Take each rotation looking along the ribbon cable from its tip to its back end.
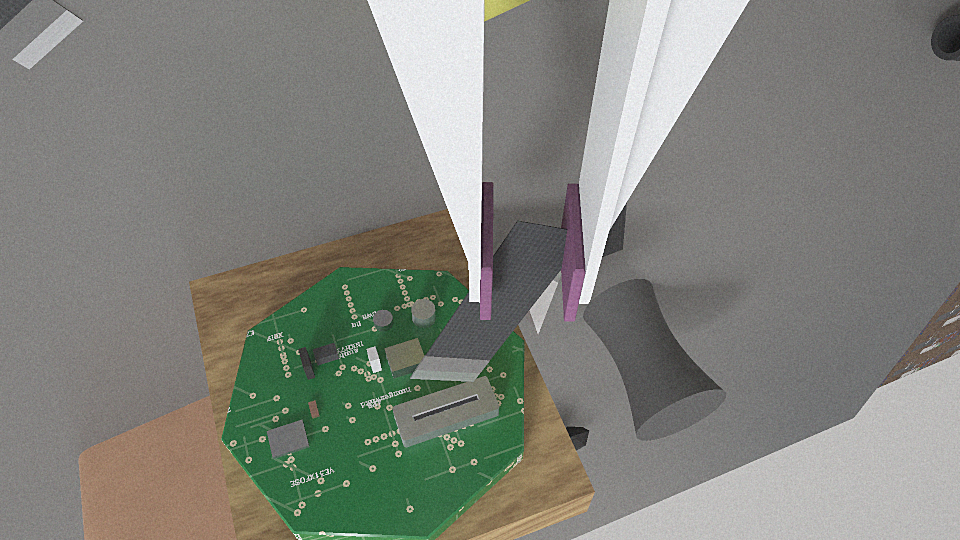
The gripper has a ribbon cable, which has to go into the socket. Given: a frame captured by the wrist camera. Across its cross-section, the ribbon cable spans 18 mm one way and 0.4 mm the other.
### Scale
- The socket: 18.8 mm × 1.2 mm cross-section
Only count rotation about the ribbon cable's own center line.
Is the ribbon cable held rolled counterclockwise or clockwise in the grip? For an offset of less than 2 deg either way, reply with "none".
clockwise
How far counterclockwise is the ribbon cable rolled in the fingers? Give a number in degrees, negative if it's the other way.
-16
